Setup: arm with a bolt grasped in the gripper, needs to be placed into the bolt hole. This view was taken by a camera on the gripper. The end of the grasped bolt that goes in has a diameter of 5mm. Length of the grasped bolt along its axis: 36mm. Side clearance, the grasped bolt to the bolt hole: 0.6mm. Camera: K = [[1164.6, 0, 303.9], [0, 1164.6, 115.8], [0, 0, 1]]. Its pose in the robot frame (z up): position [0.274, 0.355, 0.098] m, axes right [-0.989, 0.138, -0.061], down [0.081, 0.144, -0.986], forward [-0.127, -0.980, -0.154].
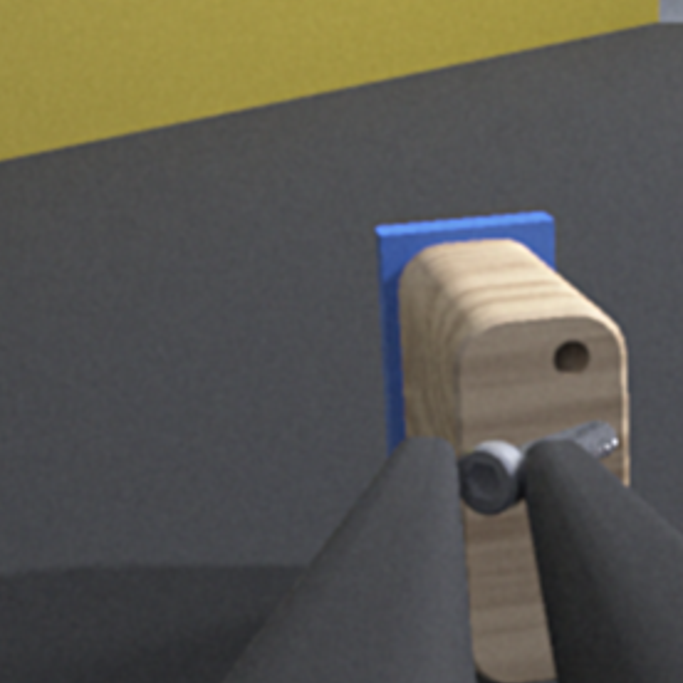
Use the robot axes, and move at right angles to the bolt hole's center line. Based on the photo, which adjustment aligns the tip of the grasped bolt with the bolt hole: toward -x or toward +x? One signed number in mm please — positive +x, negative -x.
-5.1

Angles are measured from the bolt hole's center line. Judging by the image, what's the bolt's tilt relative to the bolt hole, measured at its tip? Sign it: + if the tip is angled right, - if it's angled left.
41°

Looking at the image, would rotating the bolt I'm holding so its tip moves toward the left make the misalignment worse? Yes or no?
No

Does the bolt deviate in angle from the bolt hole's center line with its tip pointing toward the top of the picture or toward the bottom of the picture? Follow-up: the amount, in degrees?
Down, 12°

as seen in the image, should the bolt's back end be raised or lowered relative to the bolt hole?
it should be lowered.

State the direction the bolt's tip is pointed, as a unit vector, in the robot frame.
[-0.66, -0.71, -0.25]

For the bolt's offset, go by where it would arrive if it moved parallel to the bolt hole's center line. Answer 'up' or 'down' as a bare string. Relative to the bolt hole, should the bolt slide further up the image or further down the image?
up

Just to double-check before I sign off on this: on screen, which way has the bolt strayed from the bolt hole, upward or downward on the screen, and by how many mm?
Downward, 1.9 mm

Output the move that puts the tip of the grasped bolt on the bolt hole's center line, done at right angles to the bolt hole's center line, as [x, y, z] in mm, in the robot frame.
[-5.1, 0.1, 1.6]

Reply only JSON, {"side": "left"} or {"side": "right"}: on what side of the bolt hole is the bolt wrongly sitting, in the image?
{"side": "left"}

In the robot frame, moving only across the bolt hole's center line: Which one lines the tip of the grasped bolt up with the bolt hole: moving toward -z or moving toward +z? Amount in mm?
+z, 1.6 mm

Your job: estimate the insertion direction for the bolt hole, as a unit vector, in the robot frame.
[-0.02, -1.00, 0.00]

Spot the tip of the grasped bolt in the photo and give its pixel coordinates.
(600, 438)

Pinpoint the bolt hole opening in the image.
(571, 358)

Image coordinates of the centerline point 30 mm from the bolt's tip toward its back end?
(505, 472)

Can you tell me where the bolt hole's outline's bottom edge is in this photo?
(570, 376)

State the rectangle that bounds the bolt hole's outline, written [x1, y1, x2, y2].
[553, 339, 589, 376]

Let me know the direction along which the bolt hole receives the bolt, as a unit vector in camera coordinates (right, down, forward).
[-0.12, -0.15, 0.98]

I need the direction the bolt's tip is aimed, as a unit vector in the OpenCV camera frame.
[0.57, 0.09, 0.81]

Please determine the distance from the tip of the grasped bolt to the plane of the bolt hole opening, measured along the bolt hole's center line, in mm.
25.7 mm

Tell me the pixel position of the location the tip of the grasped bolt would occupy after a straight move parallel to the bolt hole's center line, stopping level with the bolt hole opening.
(540, 370)
